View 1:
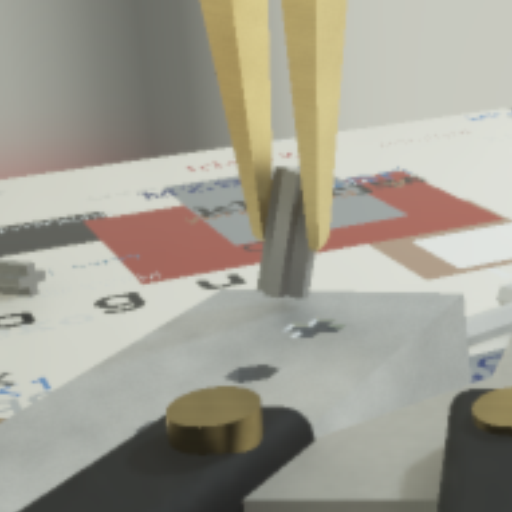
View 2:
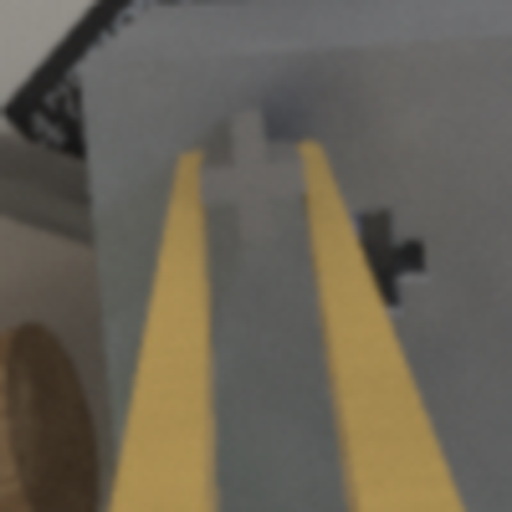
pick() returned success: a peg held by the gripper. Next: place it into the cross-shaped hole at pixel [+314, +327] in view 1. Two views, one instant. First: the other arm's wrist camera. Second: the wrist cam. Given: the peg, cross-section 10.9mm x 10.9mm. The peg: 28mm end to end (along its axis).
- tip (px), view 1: (282, 294)
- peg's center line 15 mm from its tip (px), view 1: (292, 227)
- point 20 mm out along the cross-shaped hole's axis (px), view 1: (305, 236)
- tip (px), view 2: (250, 158)
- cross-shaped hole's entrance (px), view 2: (377, 261)
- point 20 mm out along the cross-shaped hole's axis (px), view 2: (367, 331)
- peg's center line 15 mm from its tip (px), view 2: (251, 170)
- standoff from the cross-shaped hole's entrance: 3 mm
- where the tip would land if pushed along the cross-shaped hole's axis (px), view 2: (253, 151)
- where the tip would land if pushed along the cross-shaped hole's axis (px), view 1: (283, 306)
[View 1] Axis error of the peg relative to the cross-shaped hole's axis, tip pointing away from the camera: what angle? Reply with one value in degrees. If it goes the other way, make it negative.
-5
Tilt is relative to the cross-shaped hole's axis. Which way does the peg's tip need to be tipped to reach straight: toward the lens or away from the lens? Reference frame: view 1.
Away from the lens, by 5°.
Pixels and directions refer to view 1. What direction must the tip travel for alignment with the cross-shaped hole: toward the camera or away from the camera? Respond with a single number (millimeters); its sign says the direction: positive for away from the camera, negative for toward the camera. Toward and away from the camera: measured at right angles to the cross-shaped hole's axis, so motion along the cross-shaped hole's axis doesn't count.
-19
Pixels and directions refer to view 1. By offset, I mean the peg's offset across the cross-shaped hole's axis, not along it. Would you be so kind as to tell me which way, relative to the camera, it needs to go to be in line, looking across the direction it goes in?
Toward the camera
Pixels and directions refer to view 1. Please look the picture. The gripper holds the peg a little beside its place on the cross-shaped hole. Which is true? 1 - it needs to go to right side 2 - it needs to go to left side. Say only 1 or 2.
1
